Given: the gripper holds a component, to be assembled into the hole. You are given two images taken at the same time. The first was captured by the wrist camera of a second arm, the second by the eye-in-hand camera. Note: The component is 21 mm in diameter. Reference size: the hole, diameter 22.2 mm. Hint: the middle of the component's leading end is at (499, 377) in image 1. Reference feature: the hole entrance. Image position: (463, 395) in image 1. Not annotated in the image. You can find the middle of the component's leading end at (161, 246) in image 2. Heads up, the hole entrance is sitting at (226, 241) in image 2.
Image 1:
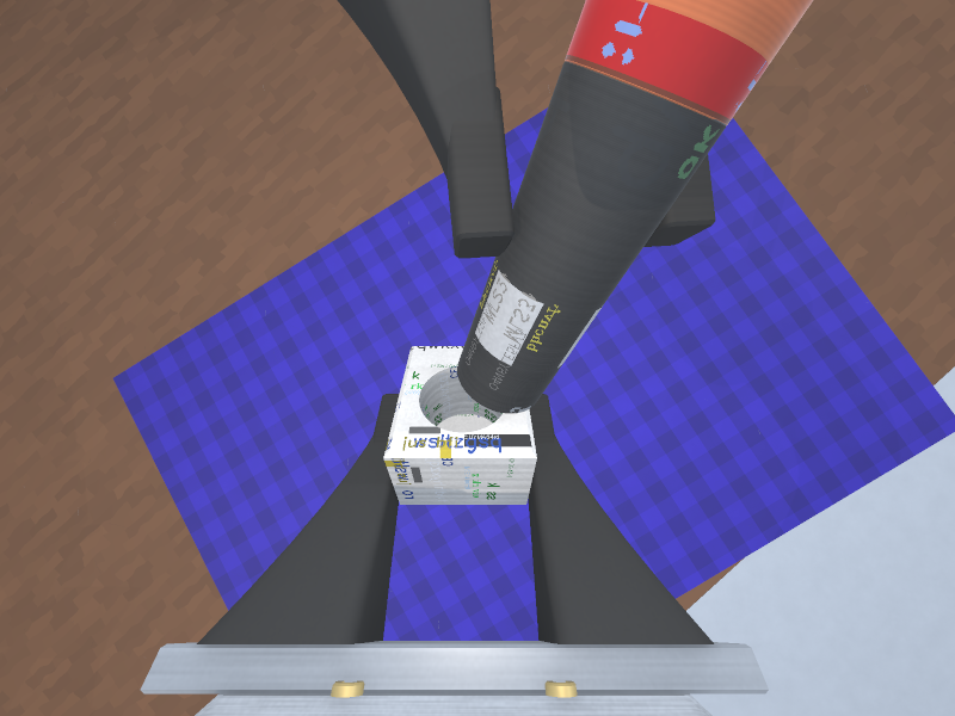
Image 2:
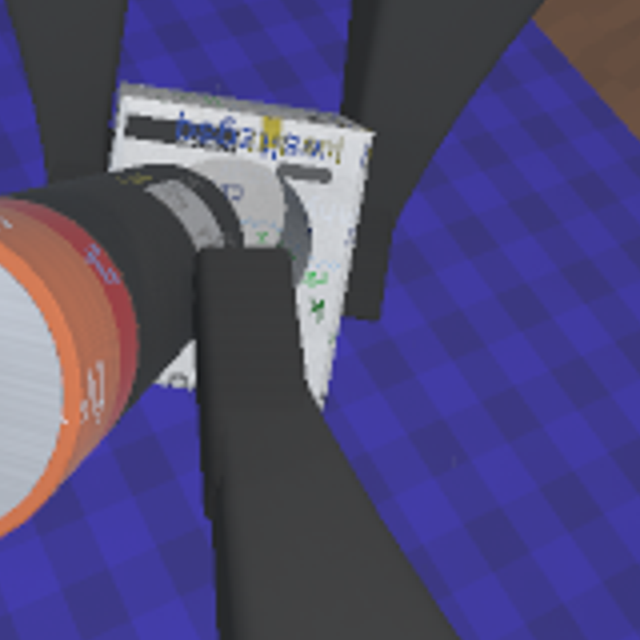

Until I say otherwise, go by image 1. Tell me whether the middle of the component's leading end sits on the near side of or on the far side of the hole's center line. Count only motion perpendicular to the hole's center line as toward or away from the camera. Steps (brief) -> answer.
Image 1: leading end at (499, 377), hole at (463, 395)
Image 2: leading end at (161, 246), hole at (226, 241)
Let g be the gap along the axis, d the offset away from image 1's camera, and s the offset to the right in image 1
s ≈ 8.7 mm
In image 1 it looks 3.9 mm out along the axis: 0.67 g + 0.74 d - 0.06 s = 3.9
In image 2 it looks -7.5 mm across the axis (right is positive): -0.58 d - 0.82 s = -7.5
Solving: g = 5.9 mm, d = 0.6 mm
Answer: far side
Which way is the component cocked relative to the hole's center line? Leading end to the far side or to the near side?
far side
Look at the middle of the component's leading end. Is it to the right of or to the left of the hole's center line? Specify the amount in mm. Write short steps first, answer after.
Leading end at (499, 377), hole at (463, 395)
Gap along the axis ≈ 5.7 mm
Pushed straight in, it lands at (498, 393)
Its miss has a component of 34.5 px right
Scale that way ≈ 3.97 px/mm
Offset = 34.5 / 3.97 = 8.7 mm
Answer: 8.7 mm right
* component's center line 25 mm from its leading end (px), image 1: (542, 292)
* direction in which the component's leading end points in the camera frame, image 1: [-0.28, 0.68, 0.68]
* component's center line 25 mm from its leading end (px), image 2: (108, 276)
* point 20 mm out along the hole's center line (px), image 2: (246, 282)
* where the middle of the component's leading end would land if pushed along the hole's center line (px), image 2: (159, 236)
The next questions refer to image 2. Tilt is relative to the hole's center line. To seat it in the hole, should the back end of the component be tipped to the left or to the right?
right
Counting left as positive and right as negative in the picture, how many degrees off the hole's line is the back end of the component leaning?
15°
